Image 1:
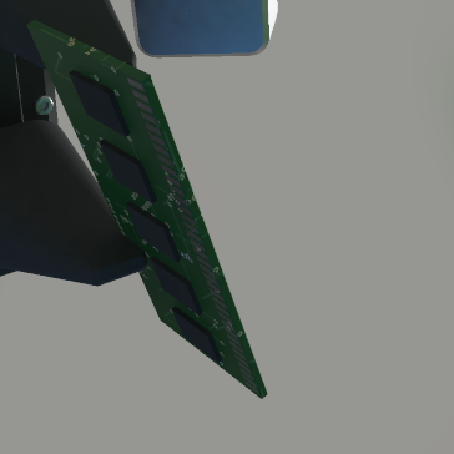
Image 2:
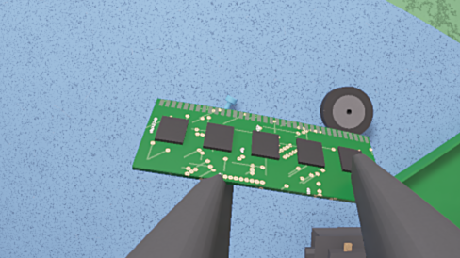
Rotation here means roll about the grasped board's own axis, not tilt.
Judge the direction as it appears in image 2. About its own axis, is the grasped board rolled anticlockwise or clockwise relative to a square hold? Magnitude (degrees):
clockwise, 18°

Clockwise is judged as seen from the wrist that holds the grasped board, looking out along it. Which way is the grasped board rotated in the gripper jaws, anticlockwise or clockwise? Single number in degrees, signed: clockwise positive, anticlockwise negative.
18
